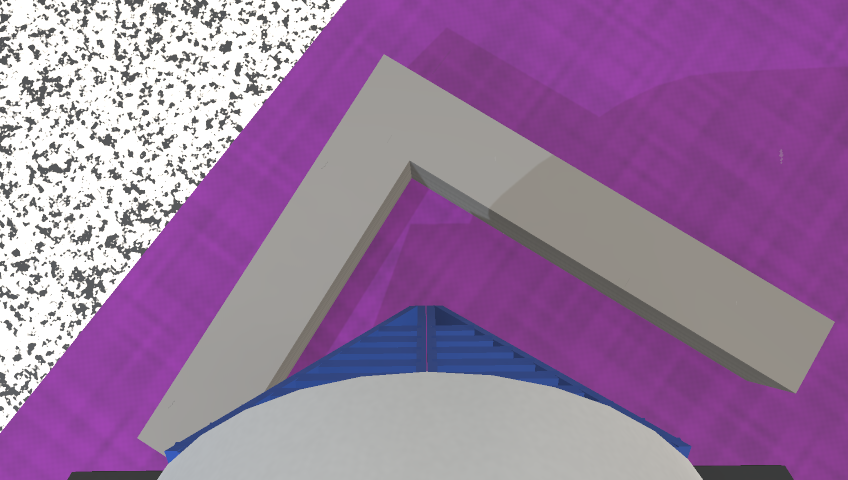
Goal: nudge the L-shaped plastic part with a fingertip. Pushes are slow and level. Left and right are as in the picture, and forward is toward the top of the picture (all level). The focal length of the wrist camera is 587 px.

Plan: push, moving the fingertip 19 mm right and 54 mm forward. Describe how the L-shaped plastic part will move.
It slides along with almost no turn.

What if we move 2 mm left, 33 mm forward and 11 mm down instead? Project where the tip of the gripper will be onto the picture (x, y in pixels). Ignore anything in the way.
[415, 171]

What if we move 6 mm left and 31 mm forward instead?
[398, 170]

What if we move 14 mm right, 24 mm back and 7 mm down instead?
[492, 432]

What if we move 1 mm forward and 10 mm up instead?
[426, 316]
